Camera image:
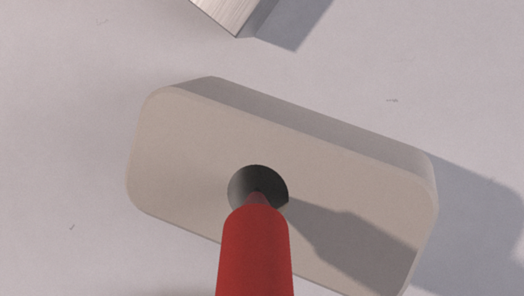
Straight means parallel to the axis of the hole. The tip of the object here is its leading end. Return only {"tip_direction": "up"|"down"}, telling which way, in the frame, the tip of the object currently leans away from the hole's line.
{"tip_direction": "up"}

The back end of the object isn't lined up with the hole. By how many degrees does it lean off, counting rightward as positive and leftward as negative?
+14°

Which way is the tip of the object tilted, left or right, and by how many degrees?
Left, 14 degrees

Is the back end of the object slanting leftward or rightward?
It slants rightward.

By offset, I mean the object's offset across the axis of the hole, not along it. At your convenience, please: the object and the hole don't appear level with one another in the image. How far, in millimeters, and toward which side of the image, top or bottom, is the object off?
Toward the top, 2.3 mm

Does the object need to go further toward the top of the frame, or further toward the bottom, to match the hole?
Further toward the bottom

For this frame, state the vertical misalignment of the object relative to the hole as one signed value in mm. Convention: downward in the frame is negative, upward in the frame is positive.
+2.3 mm
